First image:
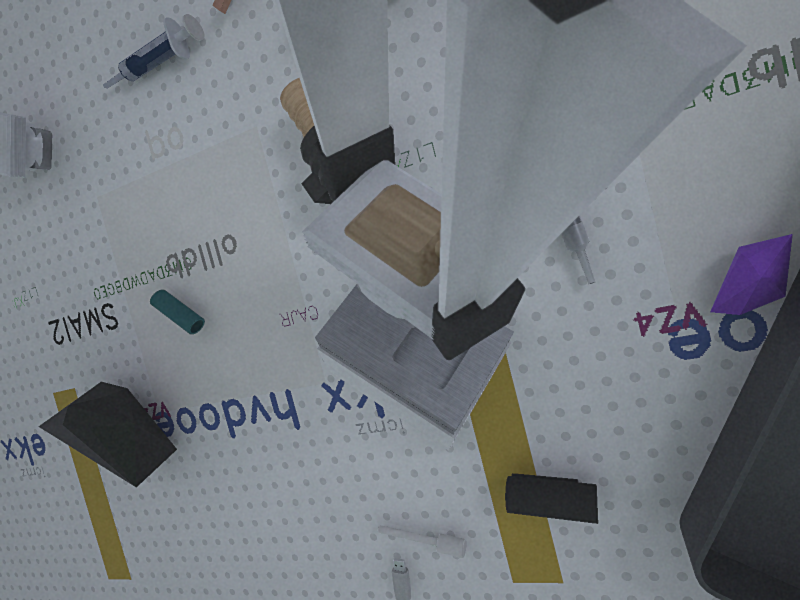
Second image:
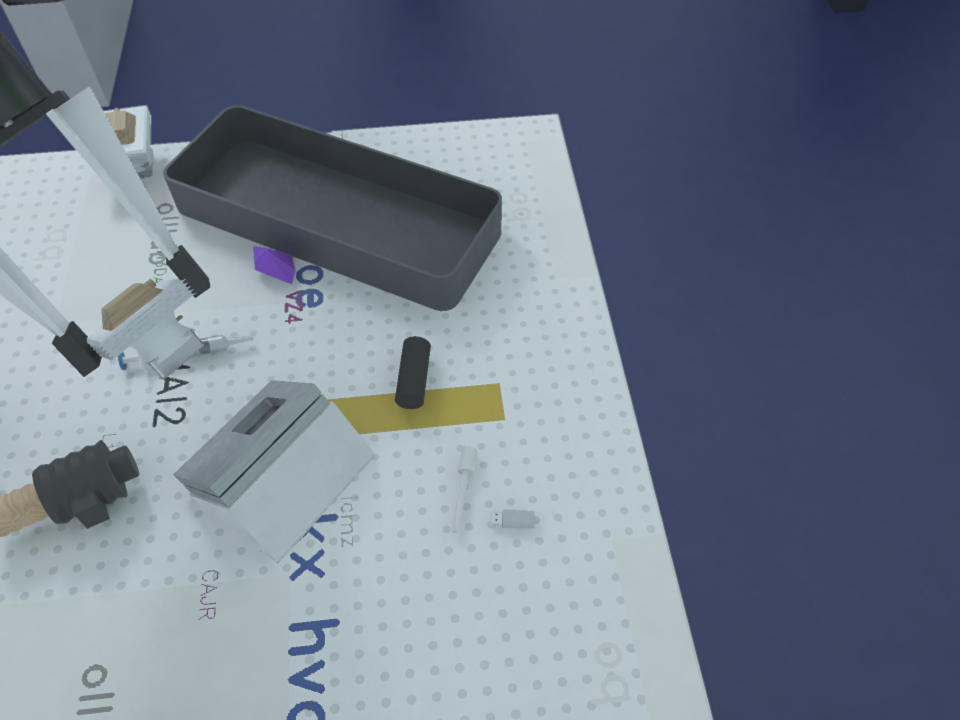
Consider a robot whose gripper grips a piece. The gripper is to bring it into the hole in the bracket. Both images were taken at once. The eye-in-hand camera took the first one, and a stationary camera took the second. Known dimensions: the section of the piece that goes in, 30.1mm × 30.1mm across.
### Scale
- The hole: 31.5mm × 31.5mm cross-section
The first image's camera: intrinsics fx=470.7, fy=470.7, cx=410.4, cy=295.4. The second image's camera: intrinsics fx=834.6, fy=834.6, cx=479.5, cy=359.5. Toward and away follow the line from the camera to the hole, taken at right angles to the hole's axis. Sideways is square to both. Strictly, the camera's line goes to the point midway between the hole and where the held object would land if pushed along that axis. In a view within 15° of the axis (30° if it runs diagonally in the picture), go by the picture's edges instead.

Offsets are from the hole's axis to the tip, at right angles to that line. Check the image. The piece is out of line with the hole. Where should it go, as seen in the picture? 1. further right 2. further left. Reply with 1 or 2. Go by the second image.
1
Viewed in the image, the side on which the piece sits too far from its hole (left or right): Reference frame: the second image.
Left
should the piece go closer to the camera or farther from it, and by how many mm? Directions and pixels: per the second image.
farther from the camera, 3.3 mm
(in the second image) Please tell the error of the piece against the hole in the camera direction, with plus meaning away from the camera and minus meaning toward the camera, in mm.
-3.3 mm
